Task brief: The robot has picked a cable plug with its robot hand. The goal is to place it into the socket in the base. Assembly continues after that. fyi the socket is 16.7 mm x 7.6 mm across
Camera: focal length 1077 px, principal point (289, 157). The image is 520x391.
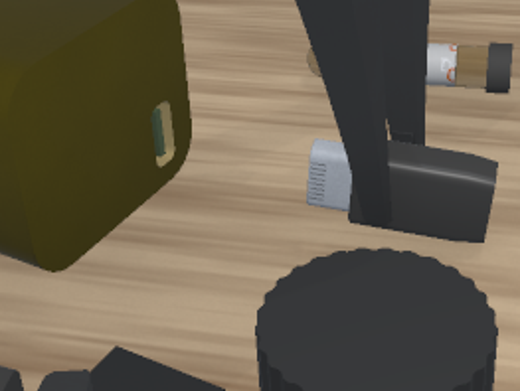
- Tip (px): (310, 171)
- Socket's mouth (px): (163, 134)
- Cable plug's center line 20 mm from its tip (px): (397, 186)
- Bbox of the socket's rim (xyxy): [151, 101, 174, 166]
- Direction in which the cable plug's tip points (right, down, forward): [-0.97, -0.17, 0.15]
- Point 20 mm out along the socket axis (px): (232, 153)
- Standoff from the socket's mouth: 40.6 mm
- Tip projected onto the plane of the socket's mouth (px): (166, 131)

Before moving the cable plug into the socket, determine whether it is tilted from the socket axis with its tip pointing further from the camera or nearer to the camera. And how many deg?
17° nearer

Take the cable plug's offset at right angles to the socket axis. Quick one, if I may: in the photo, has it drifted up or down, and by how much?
Up, 0.8 mm

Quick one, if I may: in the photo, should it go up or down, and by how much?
Down, 0.8 mm

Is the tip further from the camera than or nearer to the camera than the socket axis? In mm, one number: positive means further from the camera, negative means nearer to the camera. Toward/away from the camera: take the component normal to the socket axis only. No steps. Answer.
1.0

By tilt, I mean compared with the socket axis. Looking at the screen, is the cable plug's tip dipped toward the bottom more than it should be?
Yes

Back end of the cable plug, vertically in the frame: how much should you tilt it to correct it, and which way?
6°, down

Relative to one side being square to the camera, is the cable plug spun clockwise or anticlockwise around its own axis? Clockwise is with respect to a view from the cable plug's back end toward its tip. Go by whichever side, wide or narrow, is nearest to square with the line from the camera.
Anticlockwise
